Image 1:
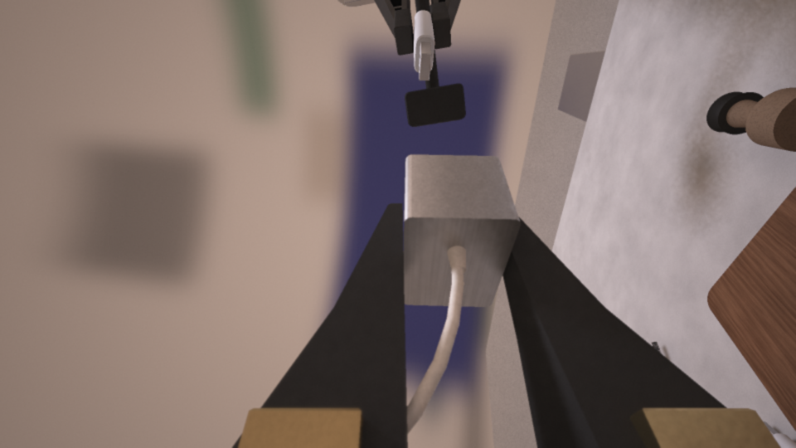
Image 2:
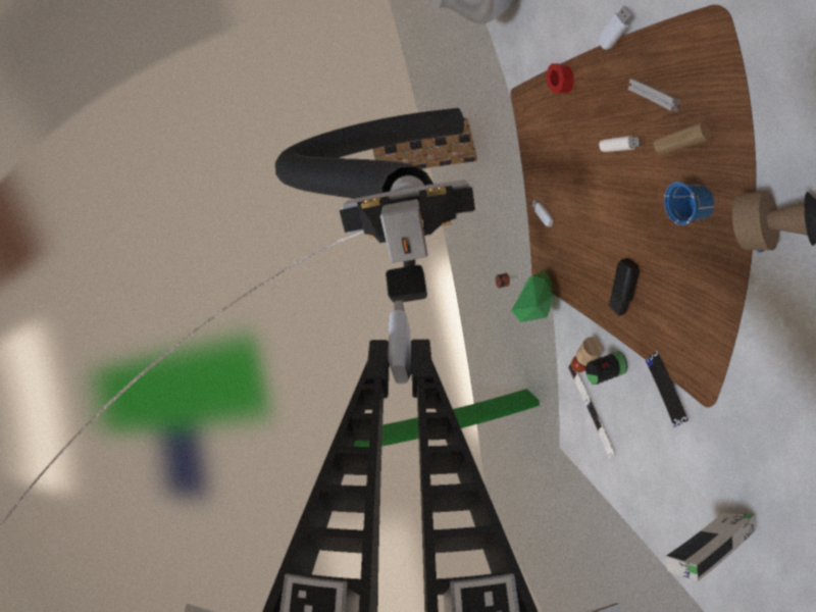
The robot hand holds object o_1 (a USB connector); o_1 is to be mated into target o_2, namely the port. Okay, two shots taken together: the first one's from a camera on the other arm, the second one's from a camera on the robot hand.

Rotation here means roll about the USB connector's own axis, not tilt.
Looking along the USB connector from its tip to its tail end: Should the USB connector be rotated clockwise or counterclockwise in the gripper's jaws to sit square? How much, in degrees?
11° counterclockwise

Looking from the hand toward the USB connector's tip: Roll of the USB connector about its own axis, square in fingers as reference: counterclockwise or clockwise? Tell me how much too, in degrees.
11° counterclockwise

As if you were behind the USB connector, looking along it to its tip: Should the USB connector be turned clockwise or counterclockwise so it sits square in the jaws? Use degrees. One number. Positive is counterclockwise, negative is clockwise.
-11

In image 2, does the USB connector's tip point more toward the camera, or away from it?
Away

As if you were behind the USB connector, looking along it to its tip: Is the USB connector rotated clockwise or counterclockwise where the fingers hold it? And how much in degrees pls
11° counterclockwise
